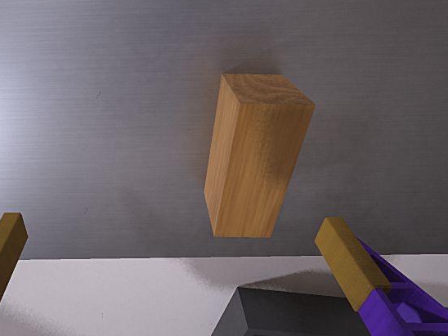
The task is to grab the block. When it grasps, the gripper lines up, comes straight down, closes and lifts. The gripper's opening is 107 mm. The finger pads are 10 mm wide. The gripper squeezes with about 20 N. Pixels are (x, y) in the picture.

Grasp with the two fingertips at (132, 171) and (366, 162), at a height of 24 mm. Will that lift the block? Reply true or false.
true
